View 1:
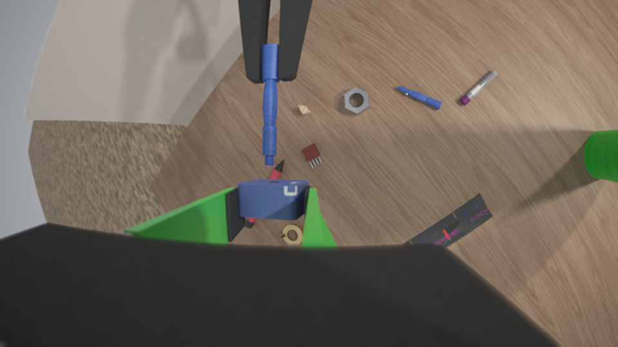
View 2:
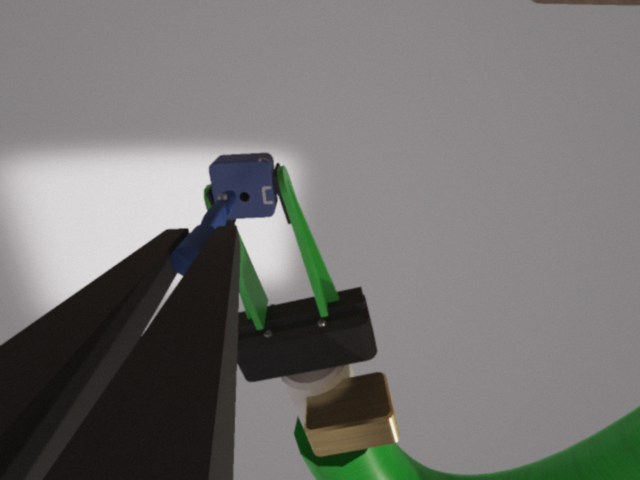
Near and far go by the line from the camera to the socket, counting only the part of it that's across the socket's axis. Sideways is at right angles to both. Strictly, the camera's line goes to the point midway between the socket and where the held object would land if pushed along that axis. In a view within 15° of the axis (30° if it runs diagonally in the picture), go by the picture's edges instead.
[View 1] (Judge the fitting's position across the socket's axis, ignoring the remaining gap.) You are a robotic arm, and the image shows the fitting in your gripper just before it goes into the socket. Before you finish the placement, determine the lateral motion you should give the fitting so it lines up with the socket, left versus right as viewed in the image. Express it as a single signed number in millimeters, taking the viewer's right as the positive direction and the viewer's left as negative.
+2.5 mm
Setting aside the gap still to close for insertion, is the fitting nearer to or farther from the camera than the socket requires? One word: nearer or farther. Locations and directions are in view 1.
farther
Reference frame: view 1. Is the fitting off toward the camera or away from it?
away
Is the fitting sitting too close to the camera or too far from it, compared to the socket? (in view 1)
Too far
